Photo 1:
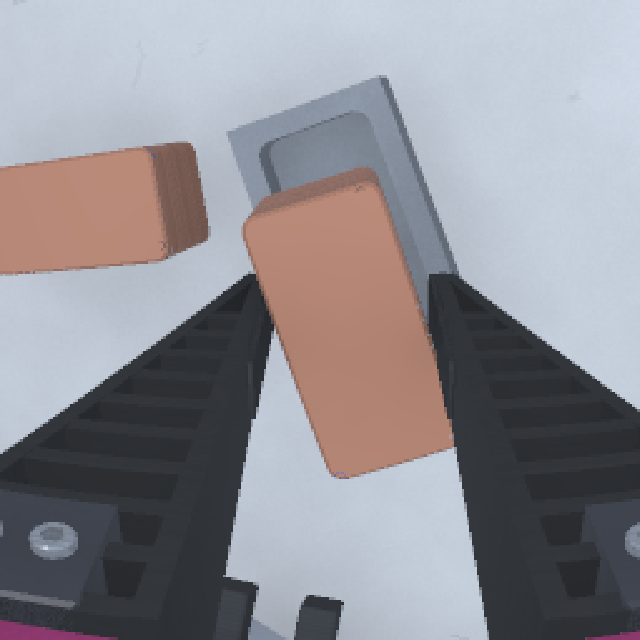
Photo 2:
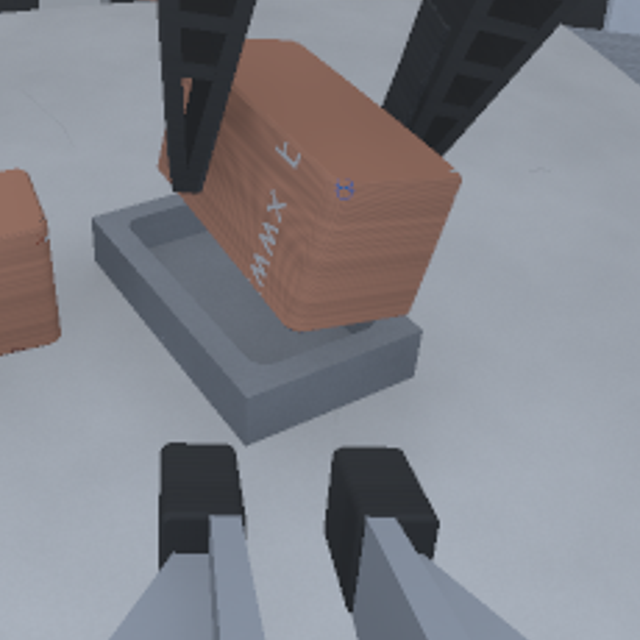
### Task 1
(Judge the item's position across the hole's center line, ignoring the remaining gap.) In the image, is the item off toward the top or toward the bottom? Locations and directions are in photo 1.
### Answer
Bottom

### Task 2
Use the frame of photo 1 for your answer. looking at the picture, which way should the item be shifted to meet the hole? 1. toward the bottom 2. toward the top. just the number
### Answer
2

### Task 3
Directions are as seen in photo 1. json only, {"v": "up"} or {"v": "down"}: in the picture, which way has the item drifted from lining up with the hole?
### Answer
{"v": "down"}

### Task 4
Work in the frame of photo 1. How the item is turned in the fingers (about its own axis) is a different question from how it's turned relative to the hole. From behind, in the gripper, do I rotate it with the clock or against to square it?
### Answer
with

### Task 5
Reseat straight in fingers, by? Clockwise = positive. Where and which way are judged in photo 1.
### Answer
+18°

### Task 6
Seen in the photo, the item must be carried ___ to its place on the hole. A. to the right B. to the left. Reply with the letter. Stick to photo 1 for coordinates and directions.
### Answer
B

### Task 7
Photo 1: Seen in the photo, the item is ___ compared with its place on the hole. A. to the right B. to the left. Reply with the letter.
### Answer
A

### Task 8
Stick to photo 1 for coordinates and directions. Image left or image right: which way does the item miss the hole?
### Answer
Image right

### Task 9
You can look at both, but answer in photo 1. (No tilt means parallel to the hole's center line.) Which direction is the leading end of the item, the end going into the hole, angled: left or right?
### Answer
left

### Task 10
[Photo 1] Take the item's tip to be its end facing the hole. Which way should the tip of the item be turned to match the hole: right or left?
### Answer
Right

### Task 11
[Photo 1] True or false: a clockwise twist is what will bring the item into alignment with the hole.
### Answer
False

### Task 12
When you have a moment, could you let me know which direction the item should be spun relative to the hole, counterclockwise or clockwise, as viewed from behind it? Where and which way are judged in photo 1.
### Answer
Counterclockwise

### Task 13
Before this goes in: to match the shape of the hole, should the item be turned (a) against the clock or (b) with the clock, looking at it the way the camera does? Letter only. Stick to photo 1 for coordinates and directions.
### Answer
a
